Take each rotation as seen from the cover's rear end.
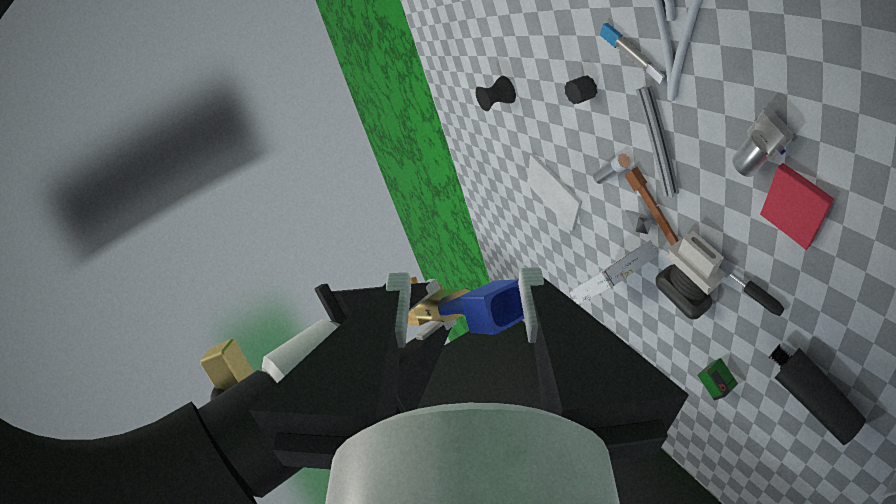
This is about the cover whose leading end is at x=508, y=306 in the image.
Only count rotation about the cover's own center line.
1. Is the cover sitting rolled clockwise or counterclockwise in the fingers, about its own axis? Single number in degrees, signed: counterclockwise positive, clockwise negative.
11.5
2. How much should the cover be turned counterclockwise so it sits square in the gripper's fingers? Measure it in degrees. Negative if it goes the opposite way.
-11.5
